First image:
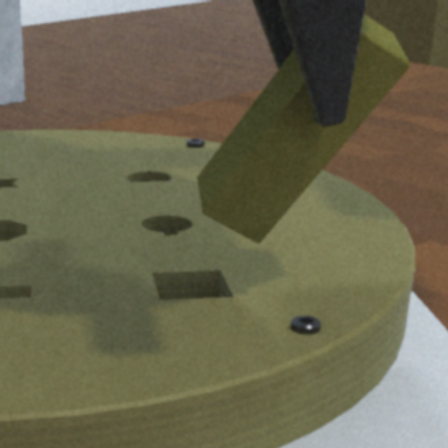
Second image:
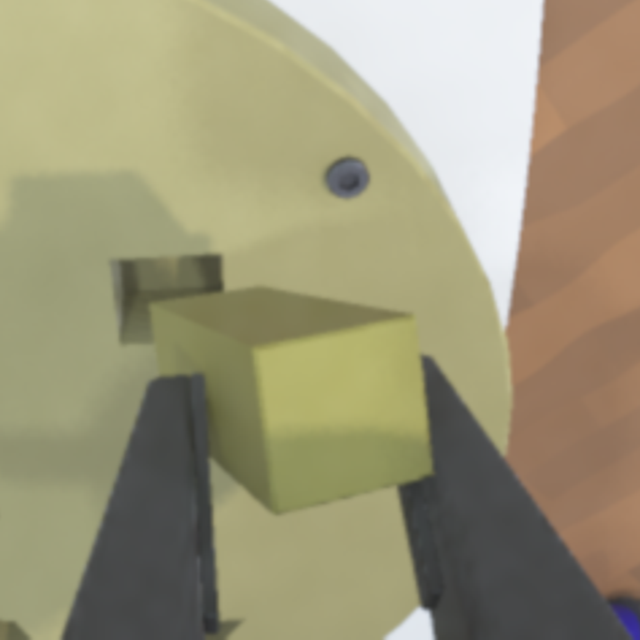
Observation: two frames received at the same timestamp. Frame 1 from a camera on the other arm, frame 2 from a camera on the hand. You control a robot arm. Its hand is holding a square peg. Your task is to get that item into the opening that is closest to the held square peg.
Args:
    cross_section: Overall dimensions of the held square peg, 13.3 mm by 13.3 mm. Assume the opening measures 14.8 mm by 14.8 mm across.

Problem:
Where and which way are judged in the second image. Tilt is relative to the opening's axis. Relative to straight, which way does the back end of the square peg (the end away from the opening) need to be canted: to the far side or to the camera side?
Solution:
Far side
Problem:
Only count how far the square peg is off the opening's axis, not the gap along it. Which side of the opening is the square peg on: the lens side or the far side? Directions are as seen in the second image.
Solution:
the lens side
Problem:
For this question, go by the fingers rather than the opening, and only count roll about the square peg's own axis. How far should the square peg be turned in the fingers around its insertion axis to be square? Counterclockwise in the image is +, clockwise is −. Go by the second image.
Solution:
-4°
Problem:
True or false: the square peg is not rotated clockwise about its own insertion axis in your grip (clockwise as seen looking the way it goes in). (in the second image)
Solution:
True
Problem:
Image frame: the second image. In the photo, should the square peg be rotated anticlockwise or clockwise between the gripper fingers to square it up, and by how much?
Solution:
It should be rotated 4° clockwise between the fingers.
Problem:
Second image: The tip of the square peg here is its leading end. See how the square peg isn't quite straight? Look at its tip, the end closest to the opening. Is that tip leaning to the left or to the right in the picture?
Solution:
Left
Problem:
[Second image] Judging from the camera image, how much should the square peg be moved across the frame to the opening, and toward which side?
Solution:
5.1 mm toward the left
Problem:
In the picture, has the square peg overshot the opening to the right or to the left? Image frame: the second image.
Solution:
It has overshot to the right.
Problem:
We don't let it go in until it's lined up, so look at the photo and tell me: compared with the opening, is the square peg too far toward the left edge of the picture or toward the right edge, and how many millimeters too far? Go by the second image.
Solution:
Toward the right edge, 5.1 mm
